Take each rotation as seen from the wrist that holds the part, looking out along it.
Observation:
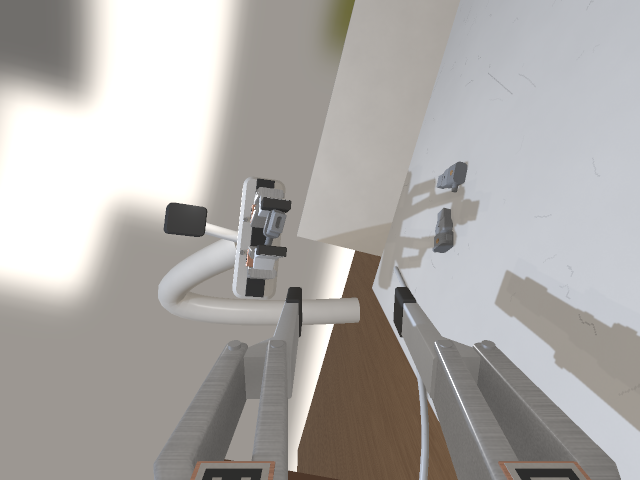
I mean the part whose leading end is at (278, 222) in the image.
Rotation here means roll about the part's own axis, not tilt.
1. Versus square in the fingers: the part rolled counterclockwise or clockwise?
counterclockwise
